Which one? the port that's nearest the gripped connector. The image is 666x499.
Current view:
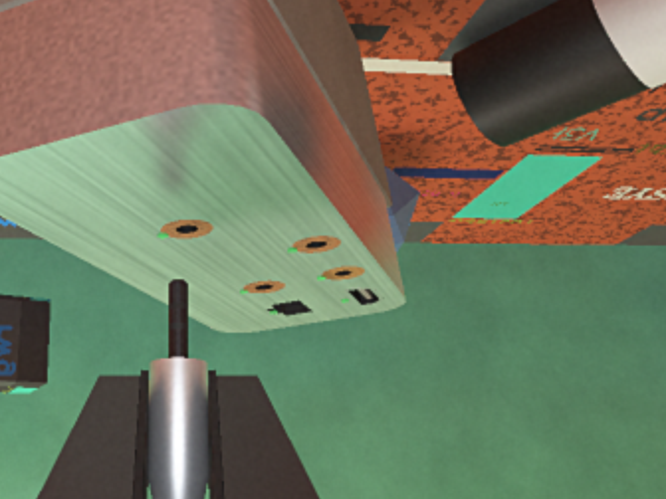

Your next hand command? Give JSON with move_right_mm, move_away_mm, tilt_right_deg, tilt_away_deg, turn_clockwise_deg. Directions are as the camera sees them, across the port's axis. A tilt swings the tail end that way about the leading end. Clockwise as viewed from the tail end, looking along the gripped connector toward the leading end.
{"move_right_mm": 2.0, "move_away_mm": -1.3, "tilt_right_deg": 3, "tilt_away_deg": -1, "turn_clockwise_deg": 0}
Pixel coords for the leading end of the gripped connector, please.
(178, 280)
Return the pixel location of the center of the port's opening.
(186, 229)
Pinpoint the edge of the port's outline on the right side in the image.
(198, 228)
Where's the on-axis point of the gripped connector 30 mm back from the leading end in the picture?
(178, 470)
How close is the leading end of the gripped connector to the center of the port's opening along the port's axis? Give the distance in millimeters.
9 mm
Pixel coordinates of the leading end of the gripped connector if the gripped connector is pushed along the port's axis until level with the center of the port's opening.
(176, 232)
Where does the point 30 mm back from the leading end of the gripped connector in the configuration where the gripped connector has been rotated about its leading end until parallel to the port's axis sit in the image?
(187, 470)
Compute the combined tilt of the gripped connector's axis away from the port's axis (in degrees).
3 deg
